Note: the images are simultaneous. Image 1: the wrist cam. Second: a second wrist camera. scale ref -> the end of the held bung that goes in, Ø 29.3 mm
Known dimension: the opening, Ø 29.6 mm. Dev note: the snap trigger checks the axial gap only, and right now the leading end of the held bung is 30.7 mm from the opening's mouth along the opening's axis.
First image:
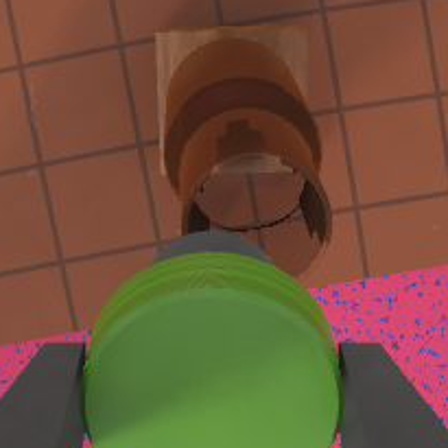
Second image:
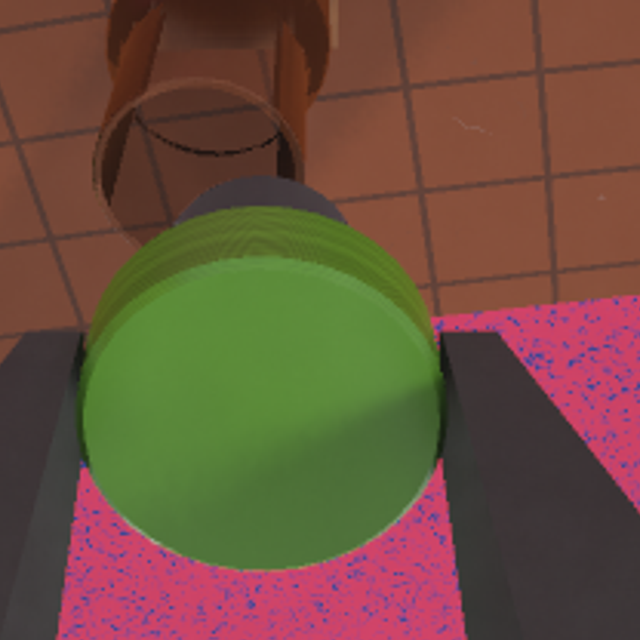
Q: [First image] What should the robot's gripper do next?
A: Swing the held bung's back end 3° toward the camera, pivoting on its leading end. Shift the held bung 11 mm right and 1 mm toward the camera. Then guide it straight in.
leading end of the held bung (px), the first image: x=212, y=294
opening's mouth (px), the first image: x=257, y=226
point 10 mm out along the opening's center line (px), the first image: x=260, y=243
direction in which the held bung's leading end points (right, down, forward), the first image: [0.00, -0.53, 0.85]
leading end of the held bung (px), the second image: x=261, y=264
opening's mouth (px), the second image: x=198, y=177
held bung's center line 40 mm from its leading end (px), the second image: x=261, y=429
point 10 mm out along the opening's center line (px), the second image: x=193, y=207
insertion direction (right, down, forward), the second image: [0.03, -0.57, 0.82]
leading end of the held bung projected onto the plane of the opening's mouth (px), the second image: x=267, y=165
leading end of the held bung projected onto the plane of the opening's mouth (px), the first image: x=208, y=236

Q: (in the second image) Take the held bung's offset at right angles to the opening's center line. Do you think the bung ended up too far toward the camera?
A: Yes

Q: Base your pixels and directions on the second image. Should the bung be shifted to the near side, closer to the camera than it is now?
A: No

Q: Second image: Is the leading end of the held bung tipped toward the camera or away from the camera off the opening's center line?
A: away
